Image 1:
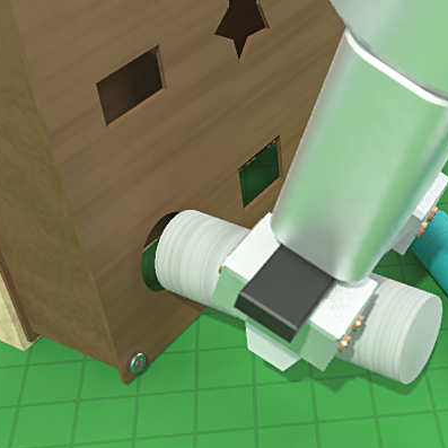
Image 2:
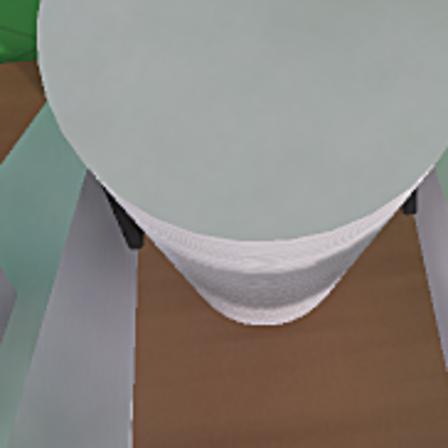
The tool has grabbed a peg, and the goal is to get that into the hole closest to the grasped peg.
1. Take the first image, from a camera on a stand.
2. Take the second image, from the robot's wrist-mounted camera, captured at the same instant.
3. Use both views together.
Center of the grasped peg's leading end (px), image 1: [183, 250]
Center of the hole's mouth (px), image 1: [169, 253]
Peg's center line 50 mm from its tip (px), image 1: [322, 303]
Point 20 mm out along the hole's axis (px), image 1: [222, 272]
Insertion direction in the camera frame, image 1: [-0.87, -0.35, 0.34]
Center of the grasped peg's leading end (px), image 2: [264, 231]
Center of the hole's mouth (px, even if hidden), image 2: [263, 218]
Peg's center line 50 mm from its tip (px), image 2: [263, 146]
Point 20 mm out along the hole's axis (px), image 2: [262, 193]
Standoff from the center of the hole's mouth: 0.0058 m
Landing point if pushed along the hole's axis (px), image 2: [264, 236]
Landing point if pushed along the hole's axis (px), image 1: [168, 245]
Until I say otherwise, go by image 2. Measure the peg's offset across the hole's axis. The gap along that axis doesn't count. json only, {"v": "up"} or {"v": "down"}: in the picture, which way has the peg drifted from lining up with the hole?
{"v": "down"}
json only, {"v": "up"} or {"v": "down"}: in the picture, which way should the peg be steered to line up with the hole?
{"v": "up"}
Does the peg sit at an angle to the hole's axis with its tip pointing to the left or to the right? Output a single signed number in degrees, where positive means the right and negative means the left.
0
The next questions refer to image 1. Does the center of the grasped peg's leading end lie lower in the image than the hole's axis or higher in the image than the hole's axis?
Higher
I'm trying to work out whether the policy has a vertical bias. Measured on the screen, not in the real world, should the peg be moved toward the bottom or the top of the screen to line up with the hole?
Bottom
